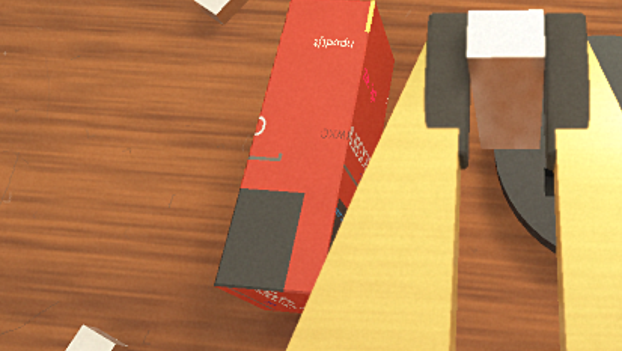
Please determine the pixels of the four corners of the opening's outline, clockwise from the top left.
[544, 168], [584, 168], [586, 196], [544, 196]

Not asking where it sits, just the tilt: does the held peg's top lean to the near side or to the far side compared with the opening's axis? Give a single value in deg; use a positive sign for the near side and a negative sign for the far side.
0

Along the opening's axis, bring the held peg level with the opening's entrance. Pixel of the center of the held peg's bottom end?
[511, 220]

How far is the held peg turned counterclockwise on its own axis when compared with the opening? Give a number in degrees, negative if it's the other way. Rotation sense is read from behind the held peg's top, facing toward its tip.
0

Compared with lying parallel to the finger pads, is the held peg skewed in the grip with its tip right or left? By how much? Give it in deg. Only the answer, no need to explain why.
Right, 1 degree

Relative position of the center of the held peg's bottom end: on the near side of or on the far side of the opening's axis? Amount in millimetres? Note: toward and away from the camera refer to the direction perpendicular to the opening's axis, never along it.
Near side, 14.6 mm

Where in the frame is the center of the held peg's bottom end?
[510, 129]

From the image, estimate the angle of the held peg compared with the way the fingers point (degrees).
90 degrees

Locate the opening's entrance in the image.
[564, 182]

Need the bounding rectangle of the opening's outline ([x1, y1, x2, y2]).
[544, 168, 586, 196]

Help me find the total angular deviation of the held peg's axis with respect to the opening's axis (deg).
1 degree
